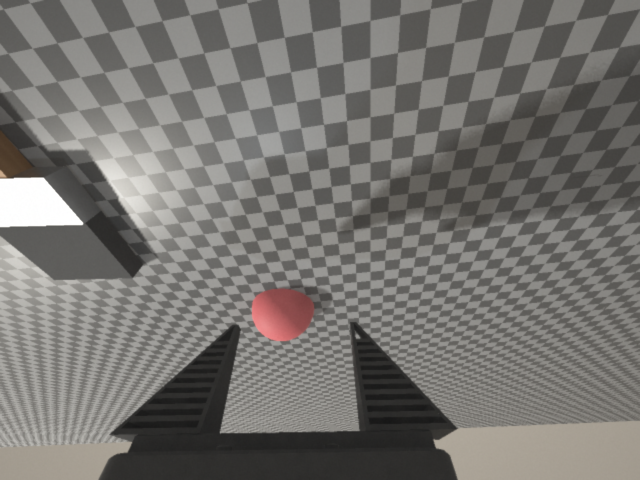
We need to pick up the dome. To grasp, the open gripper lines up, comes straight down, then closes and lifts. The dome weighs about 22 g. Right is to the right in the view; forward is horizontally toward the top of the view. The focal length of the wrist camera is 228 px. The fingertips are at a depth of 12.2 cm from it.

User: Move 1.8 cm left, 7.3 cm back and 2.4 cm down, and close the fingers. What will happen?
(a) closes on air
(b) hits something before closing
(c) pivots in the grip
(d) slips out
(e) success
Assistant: a
